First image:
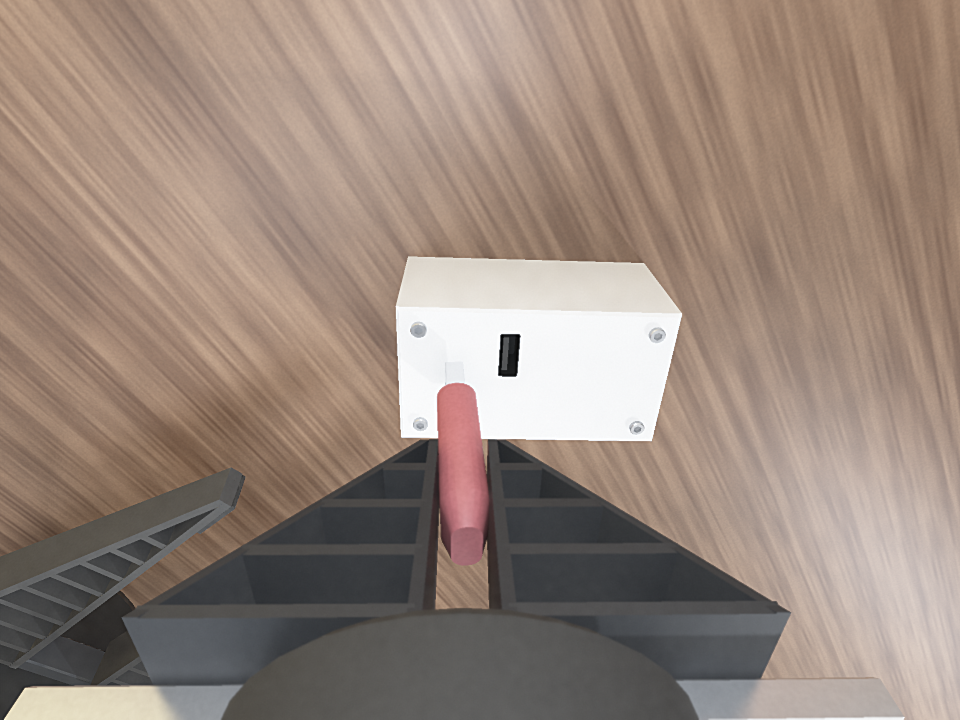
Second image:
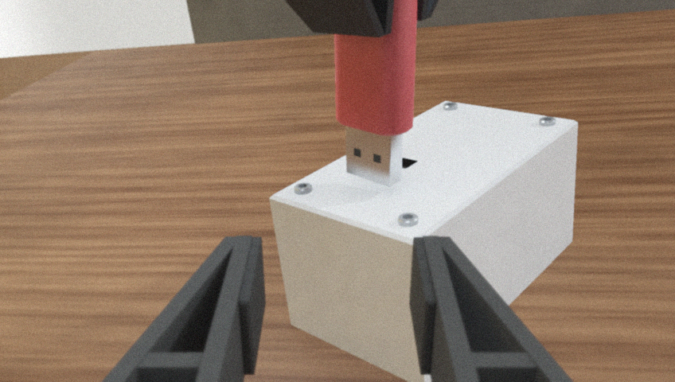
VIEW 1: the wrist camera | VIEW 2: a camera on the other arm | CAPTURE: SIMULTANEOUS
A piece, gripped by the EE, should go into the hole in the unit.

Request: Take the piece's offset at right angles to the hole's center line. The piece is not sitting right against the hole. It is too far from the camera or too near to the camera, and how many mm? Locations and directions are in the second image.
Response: Too near to the camera, by 14.5 mm.
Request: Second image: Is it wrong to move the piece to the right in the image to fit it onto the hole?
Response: No
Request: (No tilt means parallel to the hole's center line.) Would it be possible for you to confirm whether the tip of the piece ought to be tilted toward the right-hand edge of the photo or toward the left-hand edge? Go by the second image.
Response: It ought to be tilted toward the right-hand edge.
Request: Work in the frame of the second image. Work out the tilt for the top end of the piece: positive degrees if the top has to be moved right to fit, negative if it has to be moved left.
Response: -5°
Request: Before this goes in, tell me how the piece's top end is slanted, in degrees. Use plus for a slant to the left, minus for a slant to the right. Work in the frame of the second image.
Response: -5°
